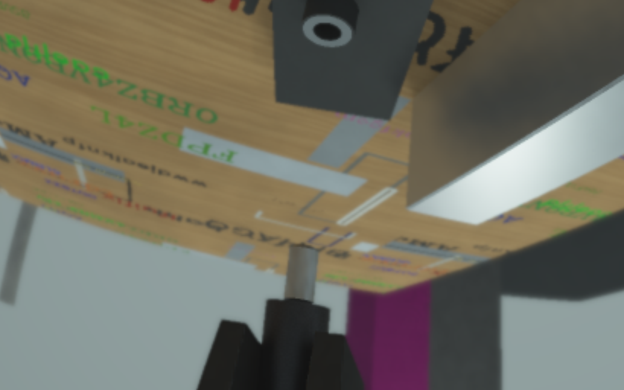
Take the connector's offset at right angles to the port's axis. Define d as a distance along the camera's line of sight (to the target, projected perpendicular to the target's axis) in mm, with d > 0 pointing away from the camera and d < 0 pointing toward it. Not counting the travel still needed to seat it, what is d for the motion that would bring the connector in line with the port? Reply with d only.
-6.1
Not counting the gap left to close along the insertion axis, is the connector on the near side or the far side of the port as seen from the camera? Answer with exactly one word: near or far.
far
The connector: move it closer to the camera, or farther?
Closer
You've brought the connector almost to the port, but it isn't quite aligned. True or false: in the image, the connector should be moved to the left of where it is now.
True
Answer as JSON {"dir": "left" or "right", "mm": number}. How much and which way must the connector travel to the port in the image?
{"dir": "left", "mm": 2.4}
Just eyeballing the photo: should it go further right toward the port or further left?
It should go further left.
